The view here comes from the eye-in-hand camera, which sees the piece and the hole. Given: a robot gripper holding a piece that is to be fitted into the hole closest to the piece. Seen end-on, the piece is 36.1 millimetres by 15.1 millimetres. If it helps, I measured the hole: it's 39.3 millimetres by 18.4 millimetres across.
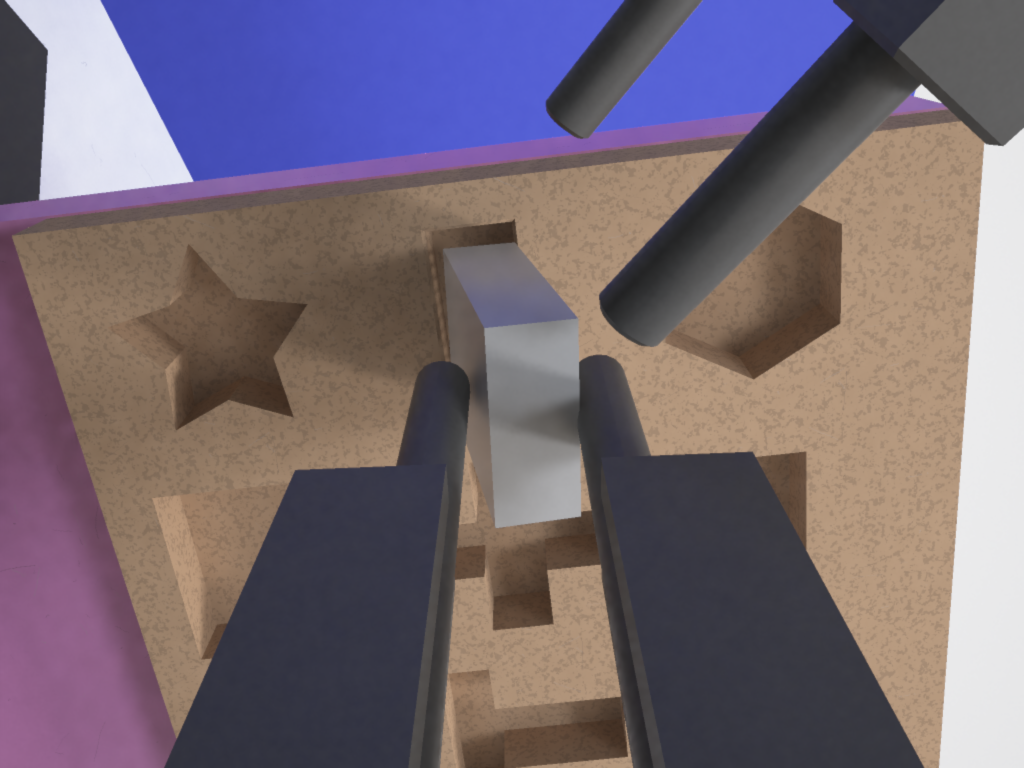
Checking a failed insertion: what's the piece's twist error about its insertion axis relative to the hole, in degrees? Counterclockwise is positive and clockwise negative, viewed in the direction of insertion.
-4°

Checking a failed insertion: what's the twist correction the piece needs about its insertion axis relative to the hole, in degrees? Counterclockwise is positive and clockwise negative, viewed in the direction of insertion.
4°

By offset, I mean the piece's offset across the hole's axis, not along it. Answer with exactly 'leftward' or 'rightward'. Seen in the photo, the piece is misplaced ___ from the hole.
rightward

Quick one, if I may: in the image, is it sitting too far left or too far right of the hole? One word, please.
right

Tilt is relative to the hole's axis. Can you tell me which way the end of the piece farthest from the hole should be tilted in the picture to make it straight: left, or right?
Left

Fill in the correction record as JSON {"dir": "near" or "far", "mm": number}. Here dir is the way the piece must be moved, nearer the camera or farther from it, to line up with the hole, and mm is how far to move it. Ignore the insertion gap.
{"dir": "near", "mm": 1.4}

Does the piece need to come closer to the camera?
Yes.
